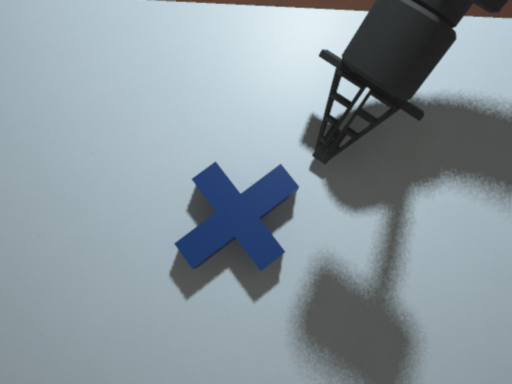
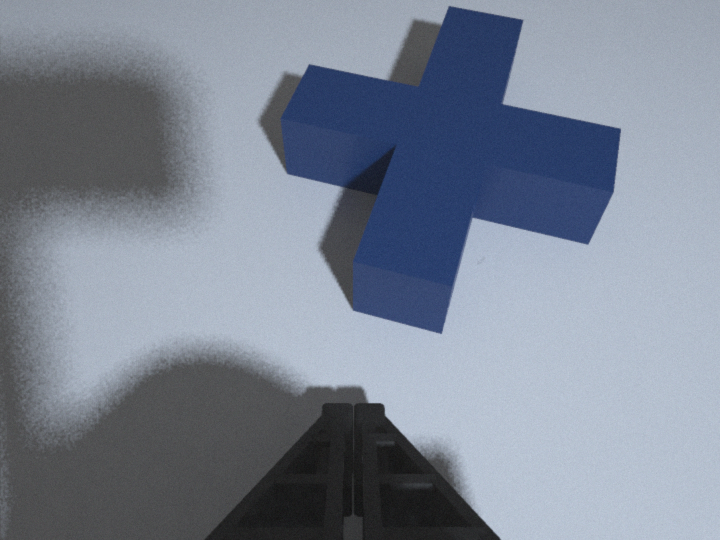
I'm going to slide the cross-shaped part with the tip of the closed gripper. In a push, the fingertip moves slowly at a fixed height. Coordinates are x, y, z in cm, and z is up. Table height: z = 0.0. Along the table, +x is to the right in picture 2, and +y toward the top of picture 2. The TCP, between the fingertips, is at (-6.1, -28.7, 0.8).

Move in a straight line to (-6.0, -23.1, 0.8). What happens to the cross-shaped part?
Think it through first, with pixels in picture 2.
The push goes from (353, 416) to (358, 226).
In picture 2, it goes mostly up.
The center of mass is at (445, 152). Projected to the push's height, it's at (444, 160).
The push's line passes left of the center of mass.
Pushing up, left of the center of mass, turns it clockwise.
Answer: It slides, and turns clockwise by about 10° (seen from above).
